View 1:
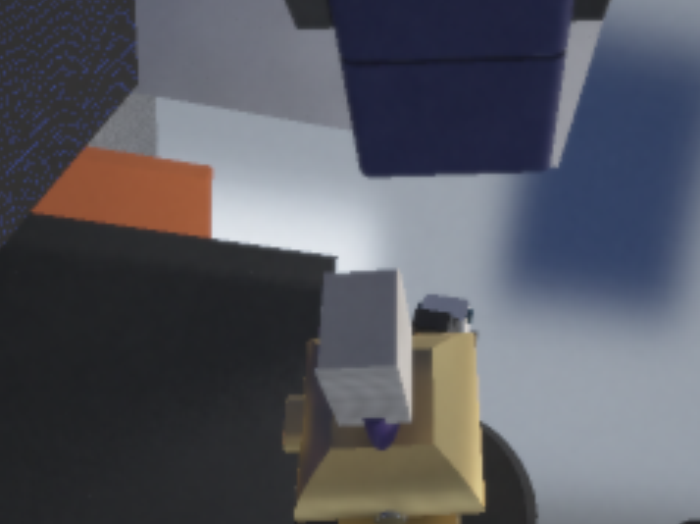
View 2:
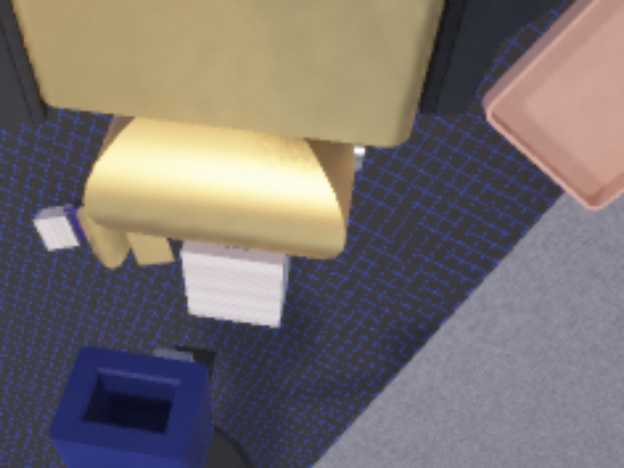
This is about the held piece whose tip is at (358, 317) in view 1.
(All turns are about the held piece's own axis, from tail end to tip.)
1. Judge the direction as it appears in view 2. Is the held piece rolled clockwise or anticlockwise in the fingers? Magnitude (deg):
12 degrees clockwise
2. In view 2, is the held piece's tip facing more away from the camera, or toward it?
Away
